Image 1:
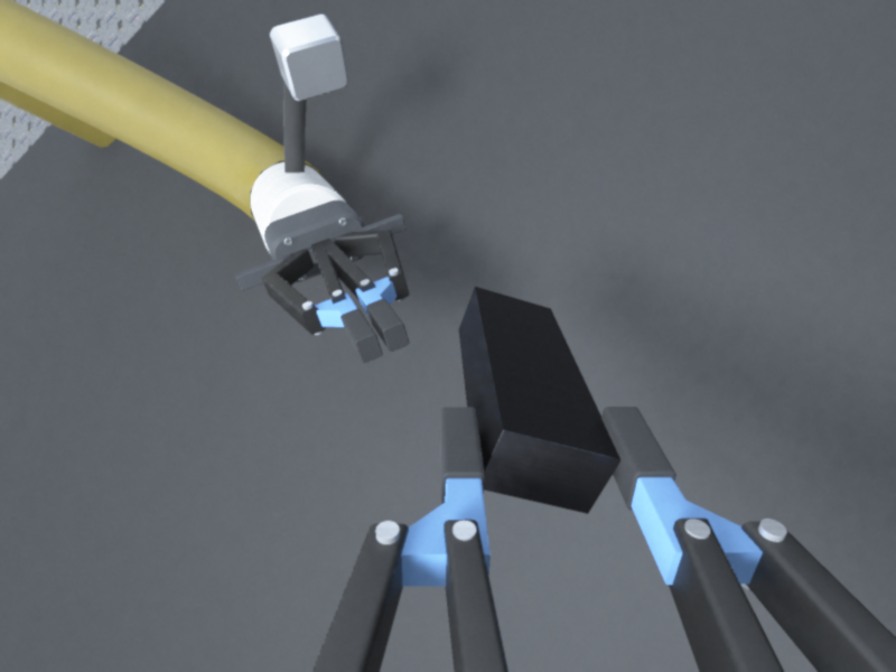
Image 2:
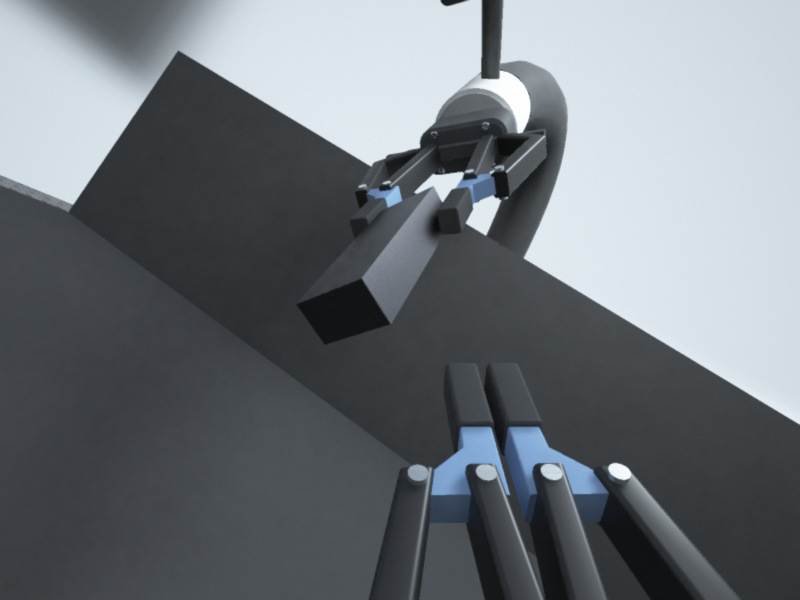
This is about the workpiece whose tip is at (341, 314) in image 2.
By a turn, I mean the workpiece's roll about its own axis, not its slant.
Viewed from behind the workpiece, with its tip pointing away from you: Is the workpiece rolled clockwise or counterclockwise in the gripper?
Clockwise
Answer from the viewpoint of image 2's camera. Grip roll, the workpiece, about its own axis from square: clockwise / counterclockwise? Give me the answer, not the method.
Counterclockwise
